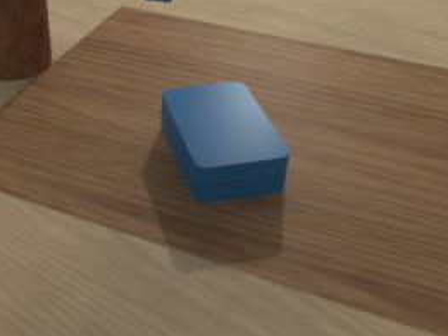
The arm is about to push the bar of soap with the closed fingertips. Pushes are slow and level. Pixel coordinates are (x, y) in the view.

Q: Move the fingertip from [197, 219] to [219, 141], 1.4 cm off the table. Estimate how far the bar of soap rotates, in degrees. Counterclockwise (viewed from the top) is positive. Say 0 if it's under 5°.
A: 0
